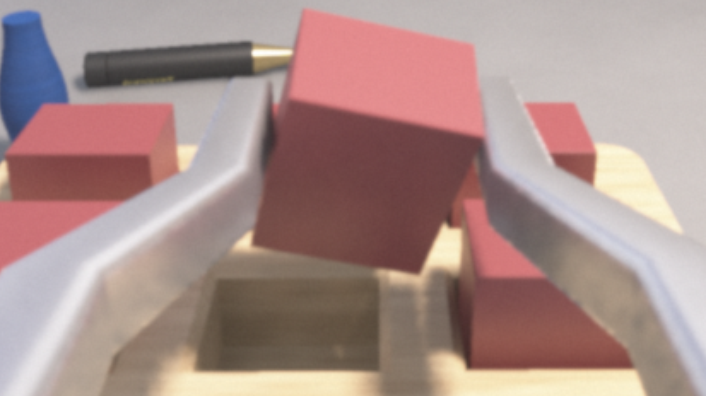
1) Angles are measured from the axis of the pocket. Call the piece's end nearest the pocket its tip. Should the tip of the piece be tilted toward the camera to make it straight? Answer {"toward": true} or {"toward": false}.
{"toward": true}

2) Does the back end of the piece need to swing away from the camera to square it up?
Yes

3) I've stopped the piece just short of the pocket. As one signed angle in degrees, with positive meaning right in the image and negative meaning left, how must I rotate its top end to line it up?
-13°

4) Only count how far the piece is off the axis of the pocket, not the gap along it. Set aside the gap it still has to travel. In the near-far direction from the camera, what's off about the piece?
It's too far from the camera.

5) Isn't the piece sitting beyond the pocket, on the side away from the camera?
Yes

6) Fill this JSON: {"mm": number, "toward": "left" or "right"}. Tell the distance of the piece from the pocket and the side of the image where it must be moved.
{"mm": 9.6, "toward": "left"}

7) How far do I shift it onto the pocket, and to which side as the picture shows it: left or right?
9.6 mm to the left

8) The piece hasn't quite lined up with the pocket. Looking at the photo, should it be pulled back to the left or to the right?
It should be pulled back to the left.
